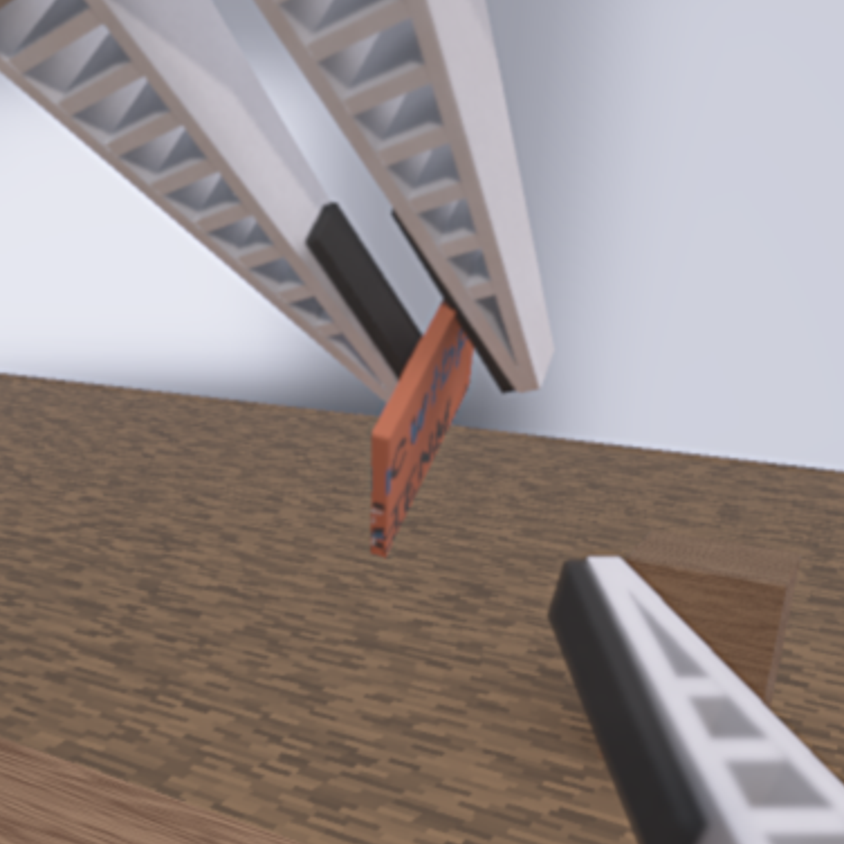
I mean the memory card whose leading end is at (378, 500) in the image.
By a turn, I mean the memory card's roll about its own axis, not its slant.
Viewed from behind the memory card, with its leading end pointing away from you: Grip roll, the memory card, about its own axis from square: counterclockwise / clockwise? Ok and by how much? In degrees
Counterclockwise, 30.9°
